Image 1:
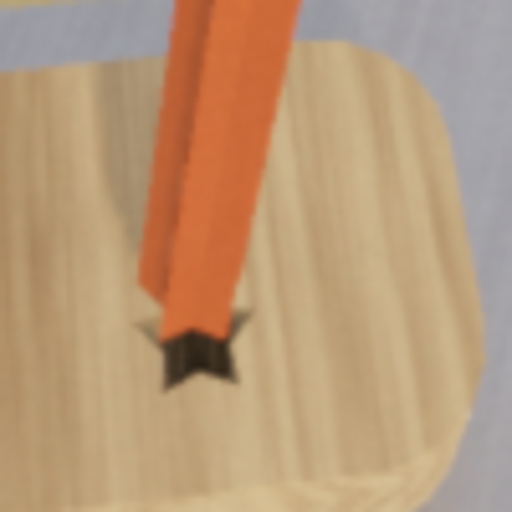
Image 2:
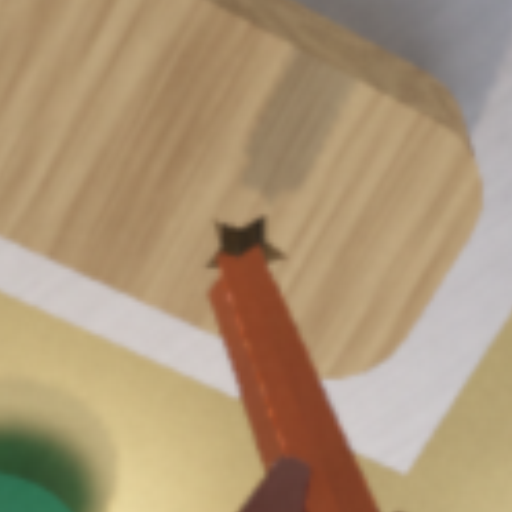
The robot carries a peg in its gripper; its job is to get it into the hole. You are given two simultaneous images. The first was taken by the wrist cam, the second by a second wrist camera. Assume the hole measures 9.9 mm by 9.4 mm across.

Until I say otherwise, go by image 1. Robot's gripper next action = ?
Tilt the peg's rear end 7 degrees left and 9 degrees toward the camera, pivoting on its tip. Then push it straight in.
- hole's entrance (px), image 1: [195, 336]
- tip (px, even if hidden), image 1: [189, 301]
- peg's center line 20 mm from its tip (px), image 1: [215, 156]
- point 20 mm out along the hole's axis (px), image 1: [189, 245]
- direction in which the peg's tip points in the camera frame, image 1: [-0.11, 0.69, 0.72]
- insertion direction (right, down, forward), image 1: [0.00, 0.56, 0.83]
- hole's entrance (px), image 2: [244, 249]
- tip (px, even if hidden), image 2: [240, 275]
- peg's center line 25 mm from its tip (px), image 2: [275, 366]
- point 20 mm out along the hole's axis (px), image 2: [236, 328]
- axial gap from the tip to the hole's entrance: 7.8 mm
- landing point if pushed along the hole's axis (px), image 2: [243, 247]
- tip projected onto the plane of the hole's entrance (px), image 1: [191, 334]
